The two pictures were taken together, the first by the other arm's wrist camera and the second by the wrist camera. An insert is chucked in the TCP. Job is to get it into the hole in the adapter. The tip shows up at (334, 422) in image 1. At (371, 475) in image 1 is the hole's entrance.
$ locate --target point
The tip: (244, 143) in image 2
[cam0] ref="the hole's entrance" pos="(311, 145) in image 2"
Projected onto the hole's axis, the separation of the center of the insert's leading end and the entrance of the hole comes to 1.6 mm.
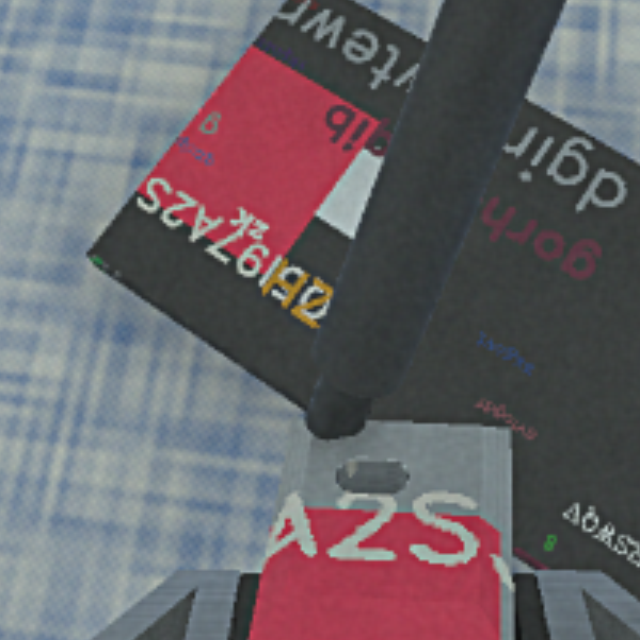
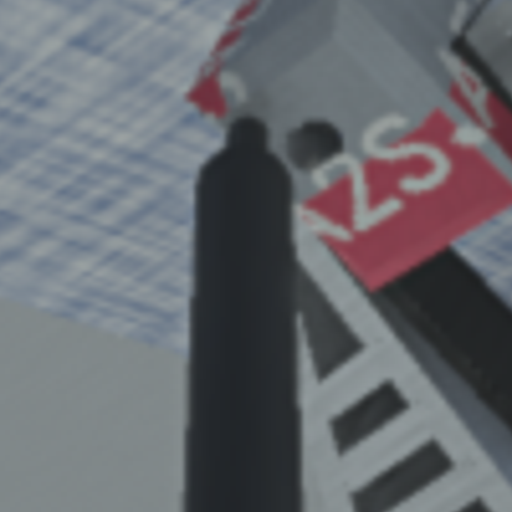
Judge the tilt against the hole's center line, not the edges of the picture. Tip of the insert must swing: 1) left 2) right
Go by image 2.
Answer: 2

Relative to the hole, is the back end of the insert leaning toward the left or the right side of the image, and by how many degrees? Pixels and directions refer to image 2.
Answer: Toward the right side, 12.2 degrees

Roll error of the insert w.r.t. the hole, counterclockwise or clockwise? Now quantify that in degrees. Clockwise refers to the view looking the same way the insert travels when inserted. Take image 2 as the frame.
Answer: 30.8° counterclockwise

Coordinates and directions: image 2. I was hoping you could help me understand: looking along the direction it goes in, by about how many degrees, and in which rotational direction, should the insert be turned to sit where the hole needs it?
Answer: 30.8° clockwise

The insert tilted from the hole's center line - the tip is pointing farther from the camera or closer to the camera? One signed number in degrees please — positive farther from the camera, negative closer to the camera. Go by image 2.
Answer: 14.6

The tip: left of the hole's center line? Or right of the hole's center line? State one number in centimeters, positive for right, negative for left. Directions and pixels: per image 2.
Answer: -0.42

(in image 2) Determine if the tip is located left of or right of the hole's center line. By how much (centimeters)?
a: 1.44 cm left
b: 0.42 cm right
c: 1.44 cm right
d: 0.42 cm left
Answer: d

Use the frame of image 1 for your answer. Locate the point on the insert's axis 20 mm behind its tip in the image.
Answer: (417, 216)

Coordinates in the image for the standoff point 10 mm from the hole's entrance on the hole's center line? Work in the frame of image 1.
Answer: (367, 361)

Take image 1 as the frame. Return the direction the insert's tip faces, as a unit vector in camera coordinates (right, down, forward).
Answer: [-0.25, 0.80, 0.55]

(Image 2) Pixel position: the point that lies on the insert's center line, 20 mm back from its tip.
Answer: (243, 293)

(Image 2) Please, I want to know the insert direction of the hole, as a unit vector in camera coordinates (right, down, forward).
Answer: [0.34, -0.45, 0.83]

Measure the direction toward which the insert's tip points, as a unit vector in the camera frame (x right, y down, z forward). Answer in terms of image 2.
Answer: [0.05, -0.33, 0.94]

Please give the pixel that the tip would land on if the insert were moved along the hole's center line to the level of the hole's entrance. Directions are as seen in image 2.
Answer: (251, 131)

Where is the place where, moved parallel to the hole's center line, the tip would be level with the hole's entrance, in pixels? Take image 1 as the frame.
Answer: (335, 439)

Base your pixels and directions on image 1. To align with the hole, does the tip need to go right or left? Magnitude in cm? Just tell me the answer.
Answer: 0.24 cm right

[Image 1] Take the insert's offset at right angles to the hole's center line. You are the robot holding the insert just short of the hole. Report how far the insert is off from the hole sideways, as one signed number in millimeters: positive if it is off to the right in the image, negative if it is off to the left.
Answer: -2.4 mm

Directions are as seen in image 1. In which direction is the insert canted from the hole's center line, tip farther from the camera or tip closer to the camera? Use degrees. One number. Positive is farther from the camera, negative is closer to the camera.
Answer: 8.2

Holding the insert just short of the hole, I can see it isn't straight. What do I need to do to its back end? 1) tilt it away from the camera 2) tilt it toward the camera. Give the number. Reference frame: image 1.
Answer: 1
